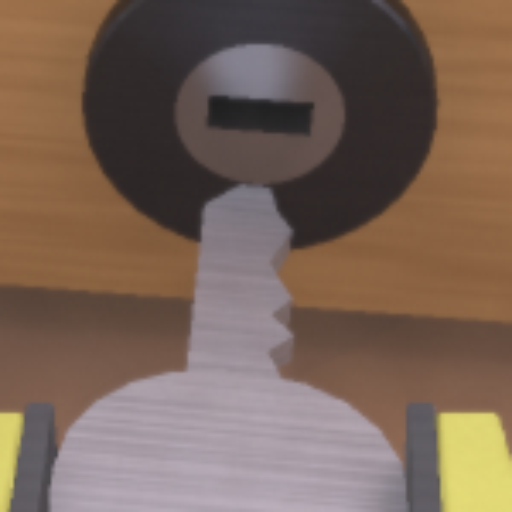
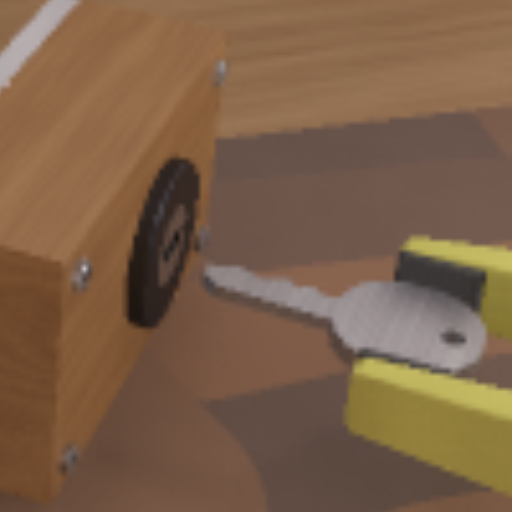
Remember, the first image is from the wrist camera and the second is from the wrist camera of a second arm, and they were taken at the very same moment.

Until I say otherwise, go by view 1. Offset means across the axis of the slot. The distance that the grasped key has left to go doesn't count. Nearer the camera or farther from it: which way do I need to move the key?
Nearer the camera.

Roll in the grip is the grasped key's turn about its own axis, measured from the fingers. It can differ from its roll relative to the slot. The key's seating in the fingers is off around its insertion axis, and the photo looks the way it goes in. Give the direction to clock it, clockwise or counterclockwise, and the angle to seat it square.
counterclockwise, 6°

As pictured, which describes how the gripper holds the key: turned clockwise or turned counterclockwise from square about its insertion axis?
It's held turned clockwise from square.

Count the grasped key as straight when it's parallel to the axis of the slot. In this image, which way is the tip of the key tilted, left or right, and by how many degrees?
Right, 2 degrees
